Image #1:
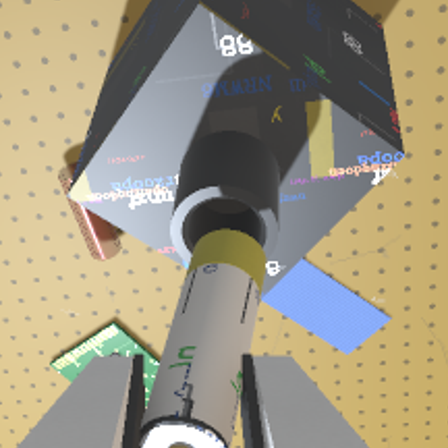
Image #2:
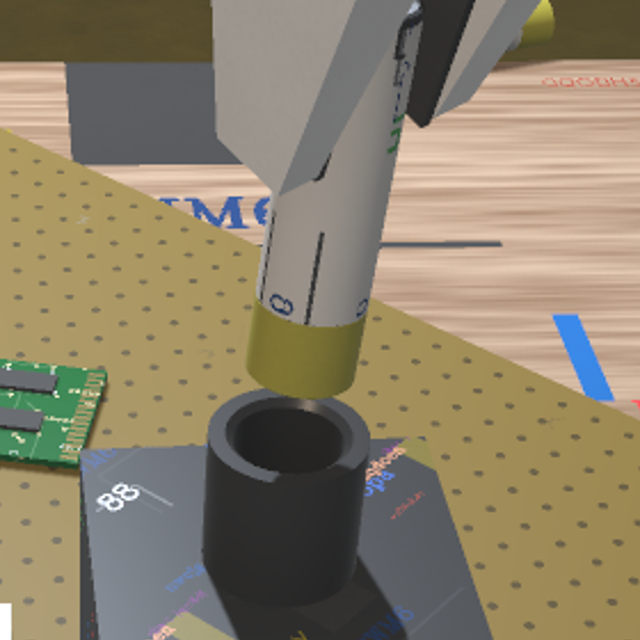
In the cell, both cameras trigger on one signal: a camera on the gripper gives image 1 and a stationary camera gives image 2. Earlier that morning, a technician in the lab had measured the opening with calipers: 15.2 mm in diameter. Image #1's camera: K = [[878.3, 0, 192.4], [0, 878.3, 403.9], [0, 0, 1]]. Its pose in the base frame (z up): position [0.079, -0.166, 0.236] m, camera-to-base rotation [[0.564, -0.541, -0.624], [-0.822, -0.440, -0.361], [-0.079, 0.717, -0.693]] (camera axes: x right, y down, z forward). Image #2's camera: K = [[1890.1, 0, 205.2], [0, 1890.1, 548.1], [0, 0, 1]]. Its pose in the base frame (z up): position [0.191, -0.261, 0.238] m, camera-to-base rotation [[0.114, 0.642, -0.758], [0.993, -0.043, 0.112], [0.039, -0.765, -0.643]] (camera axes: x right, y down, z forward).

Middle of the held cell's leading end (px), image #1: (229, 259)
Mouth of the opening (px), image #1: (224, 233)
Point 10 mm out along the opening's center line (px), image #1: (221, 262)
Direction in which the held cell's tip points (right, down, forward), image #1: [0.18, -0.70, 0.69]
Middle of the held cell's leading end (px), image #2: (299, 371)
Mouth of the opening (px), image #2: (289, 434)
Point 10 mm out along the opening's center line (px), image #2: (294, 373)
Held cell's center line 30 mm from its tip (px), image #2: (336, 157)
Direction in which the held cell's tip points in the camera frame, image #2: [-0.12, 0.80, 0.59]
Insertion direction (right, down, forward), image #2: [-0.04, 0.77, 0.64]
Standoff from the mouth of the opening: 12 mm
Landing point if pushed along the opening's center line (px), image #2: (293, 448)
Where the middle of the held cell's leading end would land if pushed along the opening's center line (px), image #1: (232, 222)
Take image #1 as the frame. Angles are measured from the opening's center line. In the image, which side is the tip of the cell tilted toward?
Right
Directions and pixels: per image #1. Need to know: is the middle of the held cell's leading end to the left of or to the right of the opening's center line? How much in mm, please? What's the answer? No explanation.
Right, 2 mm
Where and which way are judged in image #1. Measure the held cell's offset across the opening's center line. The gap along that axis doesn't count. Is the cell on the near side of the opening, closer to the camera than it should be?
Yes
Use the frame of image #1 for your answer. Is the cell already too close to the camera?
Yes
